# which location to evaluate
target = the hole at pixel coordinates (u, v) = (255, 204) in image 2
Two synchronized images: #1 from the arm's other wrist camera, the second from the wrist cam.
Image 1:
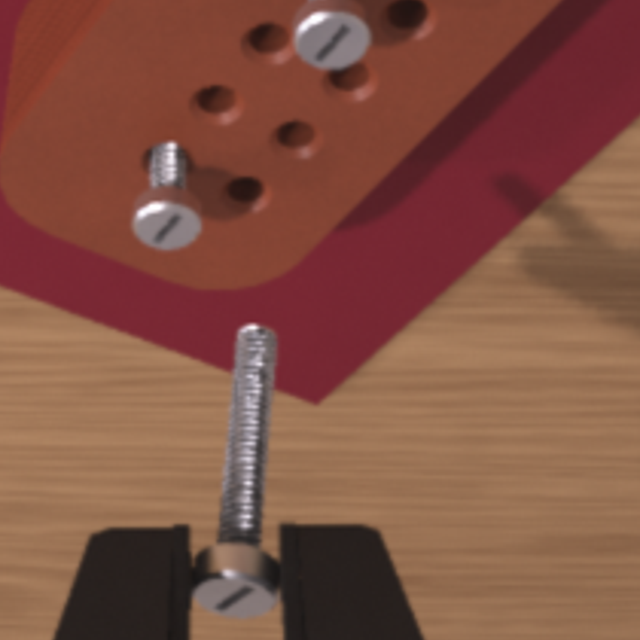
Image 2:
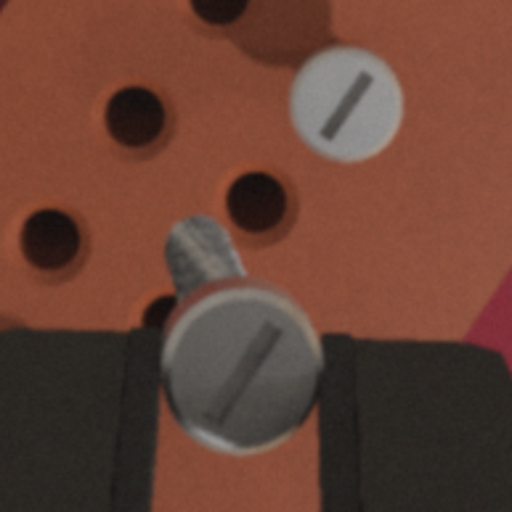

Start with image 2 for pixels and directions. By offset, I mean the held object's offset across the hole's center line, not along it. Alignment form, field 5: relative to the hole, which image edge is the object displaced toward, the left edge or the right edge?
Left edge

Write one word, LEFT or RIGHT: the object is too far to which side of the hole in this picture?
LEFT

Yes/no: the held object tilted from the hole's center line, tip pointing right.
no

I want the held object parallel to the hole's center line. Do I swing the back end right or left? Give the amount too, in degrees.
6.1 degrees left

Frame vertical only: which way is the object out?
Toward the top

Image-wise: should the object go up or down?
Down

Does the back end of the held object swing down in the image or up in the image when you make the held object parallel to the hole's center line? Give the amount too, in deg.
1.1 degrees down
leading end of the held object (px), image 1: (257, 336)
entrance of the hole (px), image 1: (216, 105)
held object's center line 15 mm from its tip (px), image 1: (245, 471)
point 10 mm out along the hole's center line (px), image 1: (218, 170)
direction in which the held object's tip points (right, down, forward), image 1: [0.11, -0.66, 0.75]
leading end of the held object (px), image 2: (197, 247)
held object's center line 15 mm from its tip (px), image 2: (220, 310)
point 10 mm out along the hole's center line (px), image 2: (255, 237)
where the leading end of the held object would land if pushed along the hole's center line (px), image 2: (208, 152)
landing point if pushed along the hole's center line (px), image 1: (248, 127)

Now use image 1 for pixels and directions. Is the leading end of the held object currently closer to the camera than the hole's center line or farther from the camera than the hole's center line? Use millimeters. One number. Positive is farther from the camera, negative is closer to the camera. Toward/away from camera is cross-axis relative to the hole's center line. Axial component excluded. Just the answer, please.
+4

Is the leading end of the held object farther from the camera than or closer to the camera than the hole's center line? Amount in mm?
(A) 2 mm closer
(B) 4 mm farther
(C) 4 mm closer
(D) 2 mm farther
B
